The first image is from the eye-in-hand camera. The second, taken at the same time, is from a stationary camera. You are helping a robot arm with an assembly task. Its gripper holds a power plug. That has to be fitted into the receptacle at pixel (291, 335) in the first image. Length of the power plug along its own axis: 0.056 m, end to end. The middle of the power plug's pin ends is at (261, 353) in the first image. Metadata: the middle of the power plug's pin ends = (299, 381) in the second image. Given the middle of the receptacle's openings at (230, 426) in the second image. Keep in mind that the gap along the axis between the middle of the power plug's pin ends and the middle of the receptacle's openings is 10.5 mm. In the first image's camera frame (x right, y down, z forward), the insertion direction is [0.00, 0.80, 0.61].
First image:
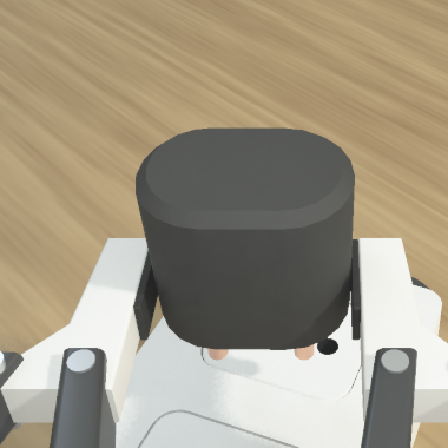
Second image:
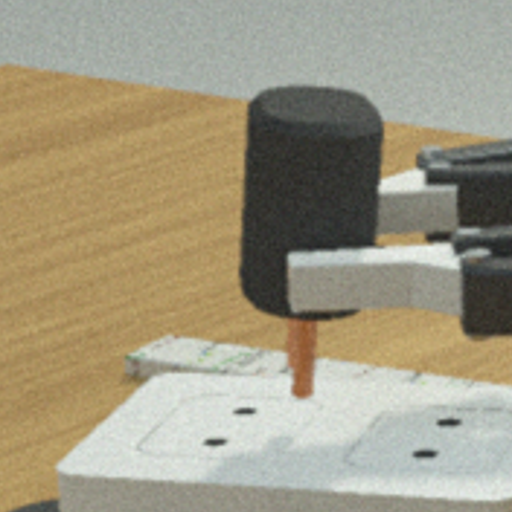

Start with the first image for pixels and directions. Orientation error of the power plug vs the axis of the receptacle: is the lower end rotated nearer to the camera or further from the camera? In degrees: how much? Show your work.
If it were straight, the power plug would be seen about 40° from end-on
It's seen about 34° from end-on
Its top leans 40 - 34 = 6° nearer to the camera, so its lower end points further from the camera
Answer: Further, 6°

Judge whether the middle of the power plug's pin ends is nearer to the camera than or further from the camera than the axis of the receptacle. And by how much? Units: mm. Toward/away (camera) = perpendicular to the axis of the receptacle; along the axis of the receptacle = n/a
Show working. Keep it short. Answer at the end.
The first image: lower end at (261, 353), receptacle at (291, 335)
The second image: lower end at (299, 381), receptacle at (230, 426)
Let g be the gap along the axis, d the offset away from the first image's camera, and s the offset to the right in the first image
s ≈ -7.1 mm
In the first image it looks -3.4 mm out along the axis: 0.66 g + 0.75 d + 0.02 s = -3.4
In the second image it looks 8.2 mm out along the axis: 0.95 g - 0.04 d + 0.32 s = 8.2
Solving: g = 10.5 mm, d = -13.5 mm
Answer: Nearer, 13.5 mm

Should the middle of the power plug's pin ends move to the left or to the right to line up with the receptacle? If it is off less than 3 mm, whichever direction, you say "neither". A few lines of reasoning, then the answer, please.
Lower end at (261, 353), receptacle at (291, 335)
Gap along the axis ≈ 10.5 mm
Pushed straight in, it lands at (263, 383)
Its miss has a component of 30.0 px to the left
Scale that way ≈ 4.24 px/mm
Offset = 30.0 / 4.24 = 7.1 mm
Answer: Right

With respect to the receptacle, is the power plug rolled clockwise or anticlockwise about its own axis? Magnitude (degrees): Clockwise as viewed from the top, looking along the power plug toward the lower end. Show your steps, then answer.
Across its lower end, its midline runs from (208, 352) to (313, 353)
Matched to the receptacle, that would run from (214, 337) to (310, 368)
So it's rolled about 20° anticlockwise
Answer: Anticlockwise, 20°
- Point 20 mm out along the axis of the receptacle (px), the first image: (288, 277)
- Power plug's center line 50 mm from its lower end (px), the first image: (246, 191)
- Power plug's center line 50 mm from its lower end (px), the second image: (313, 134)
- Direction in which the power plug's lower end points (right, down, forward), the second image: [-0.03, 0.92, 0.39]
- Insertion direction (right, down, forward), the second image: [0.06, 0.92, 0.40]
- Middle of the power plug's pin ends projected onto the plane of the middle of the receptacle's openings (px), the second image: (301, 431)

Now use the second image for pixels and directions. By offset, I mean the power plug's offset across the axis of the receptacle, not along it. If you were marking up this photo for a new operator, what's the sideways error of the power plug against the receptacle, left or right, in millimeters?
Right, 14.3 mm

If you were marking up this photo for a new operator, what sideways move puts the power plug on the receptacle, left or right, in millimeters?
Left, 14.3 mm
